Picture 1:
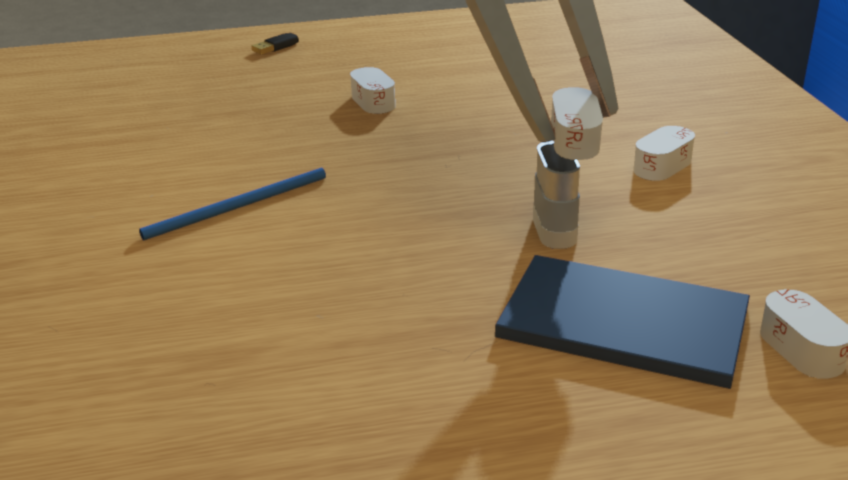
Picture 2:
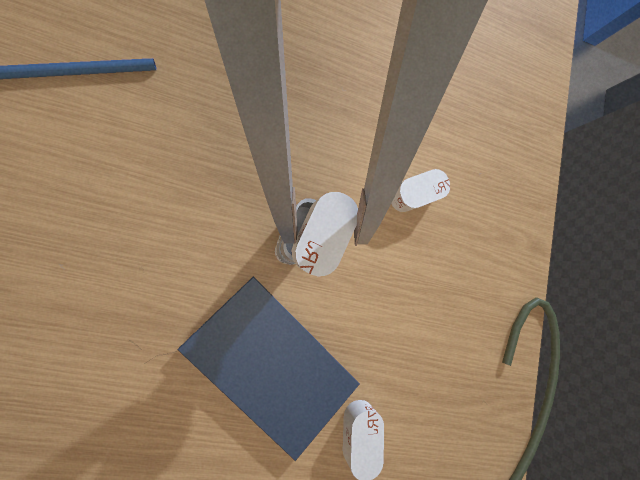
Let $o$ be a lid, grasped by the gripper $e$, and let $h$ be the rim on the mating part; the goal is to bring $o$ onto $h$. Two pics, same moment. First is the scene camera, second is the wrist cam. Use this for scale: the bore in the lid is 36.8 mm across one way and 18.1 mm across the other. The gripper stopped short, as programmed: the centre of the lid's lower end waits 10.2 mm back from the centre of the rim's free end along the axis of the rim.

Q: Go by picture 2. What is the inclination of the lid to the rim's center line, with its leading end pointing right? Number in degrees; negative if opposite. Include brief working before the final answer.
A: Leading end at (320, 234)
10 mm back along its center line: (324, 234)
If it were straight, that would be at (325, 232)
The difference has a component of 0.6 px left
At about 2.04 px/mm, that's 0.6 / 2.04 = 0.3 mm
Its tail end leans asin(0.3 / 10) = 2° that way, so its leading end points right
=> 2
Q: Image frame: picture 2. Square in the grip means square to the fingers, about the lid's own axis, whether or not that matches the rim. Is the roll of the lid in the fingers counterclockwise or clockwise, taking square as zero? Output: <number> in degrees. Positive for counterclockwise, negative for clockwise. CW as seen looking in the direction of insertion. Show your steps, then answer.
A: Across its leading end, its midline runs from (304, 270) to (336, 199)
Square in the fingers, that would run from (320, 273) to (321, 195)
So it's rolled about 24° clockwise
=> -24
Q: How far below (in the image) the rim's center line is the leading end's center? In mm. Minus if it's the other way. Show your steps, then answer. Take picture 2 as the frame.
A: Leading end at (320, 234), rim at (304, 229)
Gap along the axis ≈ 10.2 mm
Pushed straight on, it lands at (316, 236)
Its miss has a component of 6.6 px down in the image
Scale that way ≈ 1.85 px/mm
Offset = 6.6 / 1.85 = 3.6 mm
=> 3.6
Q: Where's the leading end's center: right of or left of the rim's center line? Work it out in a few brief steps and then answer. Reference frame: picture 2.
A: Leading end at (320, 234), rim at (304, 229)
Gap along the axis ≈ 10.2 mm
Pushed straight on, it lands at (316, 236)
Its miss has a component of 11.6 px right
Scale that way ≈ 1.82 px/mm
Offset = 11.6 / 1.82 = 6.4 mm
=> Right
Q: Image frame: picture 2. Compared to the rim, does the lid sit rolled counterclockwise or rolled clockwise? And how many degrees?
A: Clockwise, 6°
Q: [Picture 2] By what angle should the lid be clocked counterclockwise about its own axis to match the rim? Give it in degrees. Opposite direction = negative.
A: 6
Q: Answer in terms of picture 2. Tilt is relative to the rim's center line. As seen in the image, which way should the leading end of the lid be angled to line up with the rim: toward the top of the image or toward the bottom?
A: bottom
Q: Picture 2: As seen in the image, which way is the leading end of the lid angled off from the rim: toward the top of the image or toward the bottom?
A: top
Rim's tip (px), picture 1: (558, 157)
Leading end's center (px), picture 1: (574, 138)
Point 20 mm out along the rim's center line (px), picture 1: (560, 119)
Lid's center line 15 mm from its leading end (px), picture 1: (576, 110)
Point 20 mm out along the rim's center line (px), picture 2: (312, 224)
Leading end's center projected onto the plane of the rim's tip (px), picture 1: (573, 157)
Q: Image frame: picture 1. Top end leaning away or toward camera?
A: toward
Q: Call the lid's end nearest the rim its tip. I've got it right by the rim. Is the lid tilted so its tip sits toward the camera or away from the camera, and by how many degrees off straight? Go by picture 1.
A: Tip away from the camera, 5°
